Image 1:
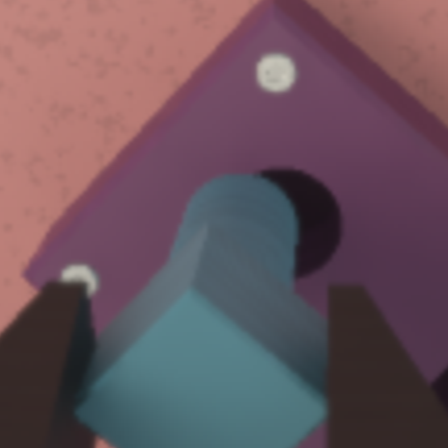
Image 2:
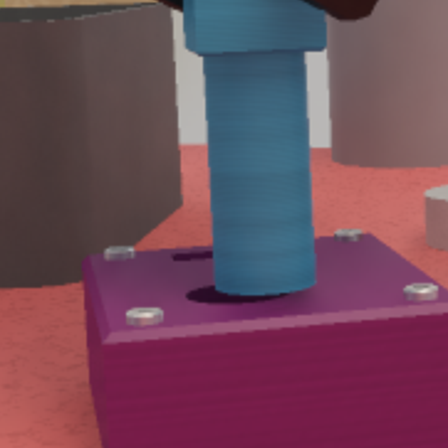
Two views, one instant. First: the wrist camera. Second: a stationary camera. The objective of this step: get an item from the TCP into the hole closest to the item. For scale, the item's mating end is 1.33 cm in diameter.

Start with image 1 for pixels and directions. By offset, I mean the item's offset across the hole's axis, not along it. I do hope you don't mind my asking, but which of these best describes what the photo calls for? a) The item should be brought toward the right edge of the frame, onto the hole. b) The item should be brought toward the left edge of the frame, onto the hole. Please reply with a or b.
a

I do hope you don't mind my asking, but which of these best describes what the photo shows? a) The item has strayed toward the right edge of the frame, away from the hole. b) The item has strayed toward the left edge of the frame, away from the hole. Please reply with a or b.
b

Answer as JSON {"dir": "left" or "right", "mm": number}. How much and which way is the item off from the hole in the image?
{"dir": "left", "mm": 5}
